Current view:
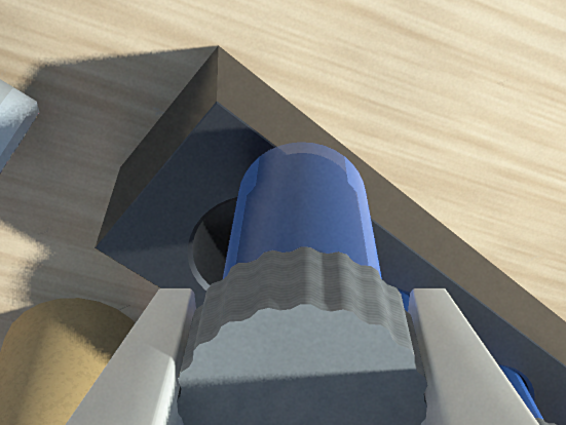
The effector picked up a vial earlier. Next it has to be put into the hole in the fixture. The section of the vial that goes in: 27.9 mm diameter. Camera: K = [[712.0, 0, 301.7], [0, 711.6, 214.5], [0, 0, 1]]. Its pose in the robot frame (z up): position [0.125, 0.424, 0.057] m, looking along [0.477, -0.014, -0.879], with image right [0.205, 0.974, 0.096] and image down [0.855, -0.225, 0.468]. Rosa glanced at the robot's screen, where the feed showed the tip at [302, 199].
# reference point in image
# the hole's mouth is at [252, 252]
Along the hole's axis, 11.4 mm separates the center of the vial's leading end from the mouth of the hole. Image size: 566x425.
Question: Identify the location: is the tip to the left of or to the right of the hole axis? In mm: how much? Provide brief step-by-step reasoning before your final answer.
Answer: Tip at [302, 199], hole at [252, 252]
Gap along the axis ≈ 11.4 mm
Pushed straight in, it lands at [297, 177]
Its miss has a component of 54.0 px right
Scale that way ≈ 4.18 px/mm
Offset = 54.0 / 4.18 = 12.9 mm
So: 12.9 mm right
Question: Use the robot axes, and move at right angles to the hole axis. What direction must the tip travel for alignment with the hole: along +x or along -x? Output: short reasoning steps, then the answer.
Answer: Move right ≈ -12.9 mm, along [0.11, 0.99, 0.00]
Move to the far side ≈ 18.6 mm, along [0.99, -0.11, 0.00]
x: -12.9 × 0.11 + 18.6 × 0.99 = 17.0 mm
So: +x
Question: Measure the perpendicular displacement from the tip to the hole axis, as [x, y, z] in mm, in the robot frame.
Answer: [17.1, -14.9, 0.0]
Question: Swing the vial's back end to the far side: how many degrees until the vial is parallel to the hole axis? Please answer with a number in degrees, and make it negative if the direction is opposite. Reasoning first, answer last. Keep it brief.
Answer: If it were straight, the vial would be seen about 27° from end-on
It's seen about 26° from end-on
Its back end leans 27 - 26 = 1° to the near side, so its tip points to the far side
So: 1
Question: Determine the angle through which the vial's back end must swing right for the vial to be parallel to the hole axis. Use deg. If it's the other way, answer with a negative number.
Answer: 5
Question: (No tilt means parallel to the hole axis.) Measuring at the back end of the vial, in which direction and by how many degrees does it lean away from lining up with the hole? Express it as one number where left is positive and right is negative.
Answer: +5°
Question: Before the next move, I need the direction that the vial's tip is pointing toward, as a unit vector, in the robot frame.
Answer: [0.03, 0.09, -1.00]
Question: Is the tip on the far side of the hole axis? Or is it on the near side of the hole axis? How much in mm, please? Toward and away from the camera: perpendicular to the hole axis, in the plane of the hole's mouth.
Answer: 18.6 mm to the near side
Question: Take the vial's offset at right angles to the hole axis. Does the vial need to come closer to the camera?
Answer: No.
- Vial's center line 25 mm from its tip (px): [302, 258]
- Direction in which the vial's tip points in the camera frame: [0.00, -0.46, 0.89]
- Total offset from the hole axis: 22.7 mm
